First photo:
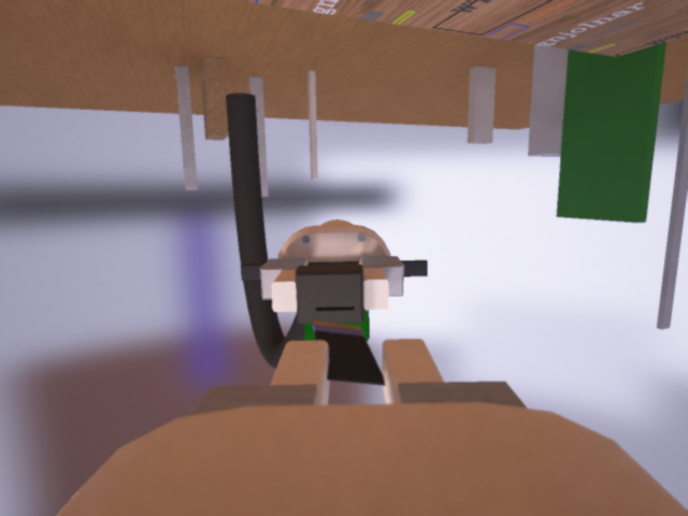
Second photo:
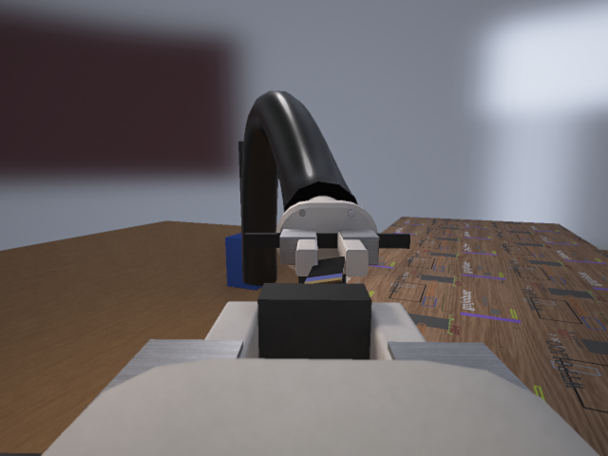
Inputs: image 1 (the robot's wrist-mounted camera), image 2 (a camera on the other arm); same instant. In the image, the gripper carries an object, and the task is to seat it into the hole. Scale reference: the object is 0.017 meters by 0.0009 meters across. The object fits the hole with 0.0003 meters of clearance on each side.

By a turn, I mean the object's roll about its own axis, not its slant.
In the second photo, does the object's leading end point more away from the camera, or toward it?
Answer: Toward
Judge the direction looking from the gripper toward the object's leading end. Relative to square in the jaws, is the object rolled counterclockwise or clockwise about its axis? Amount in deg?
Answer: 10.7° clockwise
